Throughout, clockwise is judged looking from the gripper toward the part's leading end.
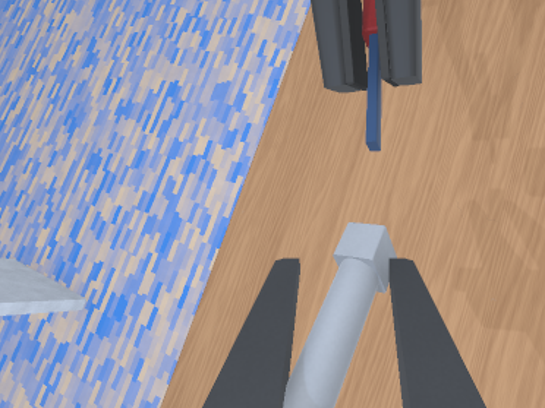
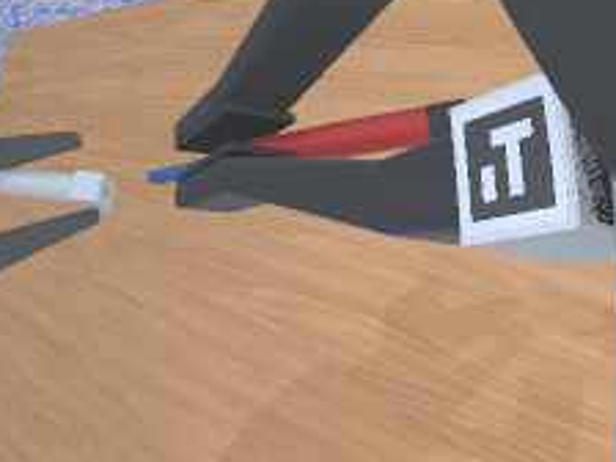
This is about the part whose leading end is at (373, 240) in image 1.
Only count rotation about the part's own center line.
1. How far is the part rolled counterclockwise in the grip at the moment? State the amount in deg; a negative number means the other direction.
+19
